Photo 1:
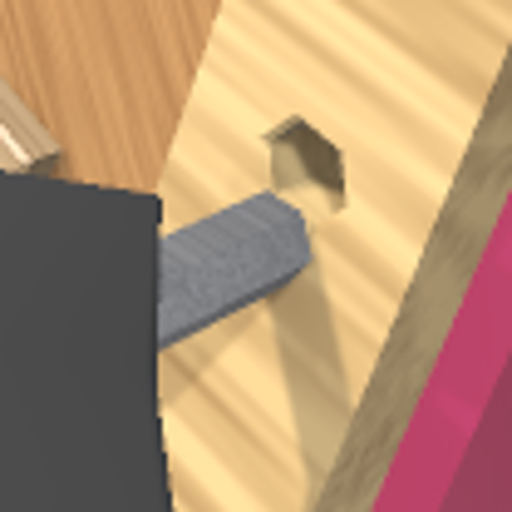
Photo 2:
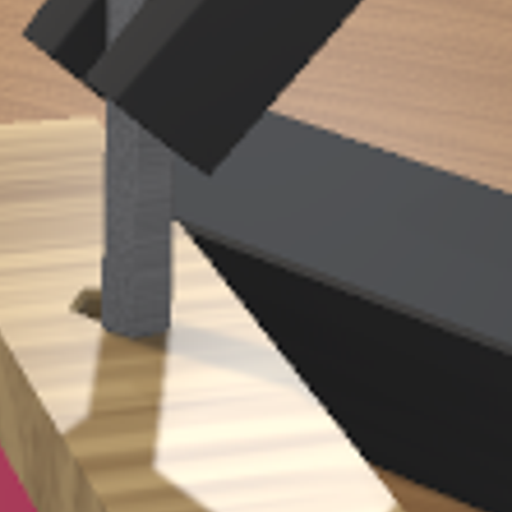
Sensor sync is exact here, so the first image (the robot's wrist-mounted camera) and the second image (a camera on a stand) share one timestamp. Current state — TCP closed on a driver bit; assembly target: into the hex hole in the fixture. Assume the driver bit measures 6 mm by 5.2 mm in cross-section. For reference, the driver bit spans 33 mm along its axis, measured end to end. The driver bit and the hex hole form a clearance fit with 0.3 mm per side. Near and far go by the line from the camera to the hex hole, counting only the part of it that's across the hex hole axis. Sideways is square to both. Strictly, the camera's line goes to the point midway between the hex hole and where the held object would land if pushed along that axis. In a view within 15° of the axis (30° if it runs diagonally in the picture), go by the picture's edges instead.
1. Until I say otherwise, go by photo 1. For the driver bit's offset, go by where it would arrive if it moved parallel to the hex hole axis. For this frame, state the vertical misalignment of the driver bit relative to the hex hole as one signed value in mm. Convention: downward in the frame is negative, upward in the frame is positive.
-2.7 mm
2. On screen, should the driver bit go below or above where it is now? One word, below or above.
above
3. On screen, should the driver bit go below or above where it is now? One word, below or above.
above
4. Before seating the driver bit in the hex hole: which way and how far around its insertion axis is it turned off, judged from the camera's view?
counterclockwise 10°
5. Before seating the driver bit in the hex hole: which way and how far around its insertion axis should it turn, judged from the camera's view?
clockwise 10°
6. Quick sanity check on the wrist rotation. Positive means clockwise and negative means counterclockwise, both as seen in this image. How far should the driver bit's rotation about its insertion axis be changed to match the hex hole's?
10°
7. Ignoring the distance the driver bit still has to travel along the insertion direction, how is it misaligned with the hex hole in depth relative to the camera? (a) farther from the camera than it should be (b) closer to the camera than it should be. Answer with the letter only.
a
